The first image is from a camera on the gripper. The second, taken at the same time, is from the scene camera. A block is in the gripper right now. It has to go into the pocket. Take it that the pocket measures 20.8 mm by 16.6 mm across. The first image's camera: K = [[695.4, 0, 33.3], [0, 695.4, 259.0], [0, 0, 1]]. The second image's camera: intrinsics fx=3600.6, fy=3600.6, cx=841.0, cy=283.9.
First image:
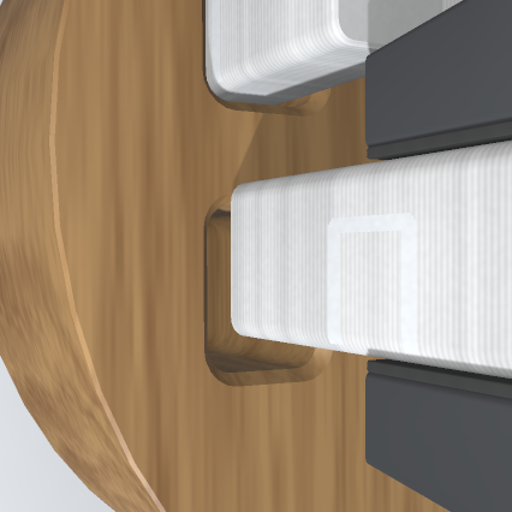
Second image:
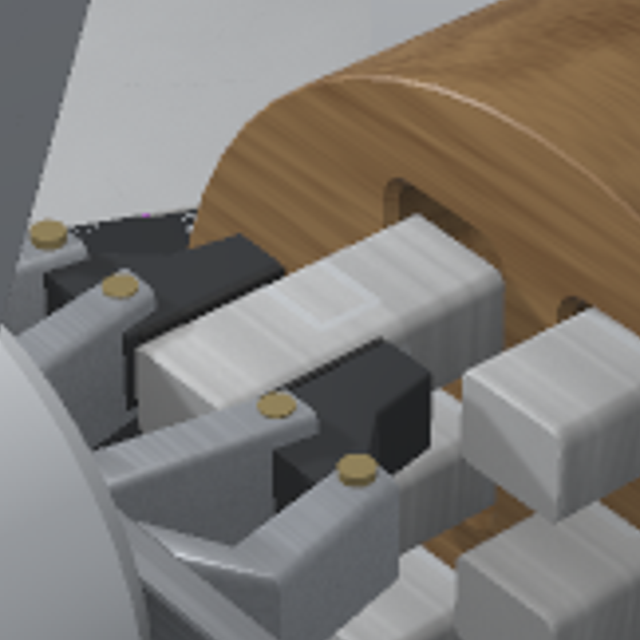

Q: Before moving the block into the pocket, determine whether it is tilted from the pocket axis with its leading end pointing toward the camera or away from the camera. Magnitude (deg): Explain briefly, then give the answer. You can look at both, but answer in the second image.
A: If it were straight, the block would be seen about 57° from end-on
It's seen about 58° from end-on
Its back end leans 58 - 57 = 1° away from the camera, so its leading end points toward the camera
Answer: Toward, 1 degree

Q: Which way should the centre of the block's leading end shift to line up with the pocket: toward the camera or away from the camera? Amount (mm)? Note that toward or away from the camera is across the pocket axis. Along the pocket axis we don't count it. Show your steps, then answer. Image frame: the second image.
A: The second image: leading end at [458, 285], pocket at [442, 267]
The first image: leading end at [277, 259], pocket at [270, 288]
Let g be the gap along the axis, d the offset away from the second image's camera, and s the offset downward in the second image
s ≈ 3.1 mm
In the second image it looks -0.9 mm out along the axis: 0.84 g + 0.54 d = -0.9
In the first image it looks -3.6 mm across the axis (down is positive): 0.68 d - 0.73 s = -3.6
Solving: g = 0.2 mm, d = -2.0 mm
Answer: Away, 2.0 mm
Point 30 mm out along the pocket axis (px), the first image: [508, 298]
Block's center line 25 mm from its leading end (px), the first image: [465, 259]
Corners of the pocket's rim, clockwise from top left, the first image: [213, 203], [323, 206], [324, 368], [214, 376]
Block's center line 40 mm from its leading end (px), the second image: [211, 408]
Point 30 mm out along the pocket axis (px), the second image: [260, 356]
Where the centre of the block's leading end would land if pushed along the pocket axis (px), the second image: [460, 284]
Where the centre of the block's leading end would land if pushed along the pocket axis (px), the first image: [275, 259]
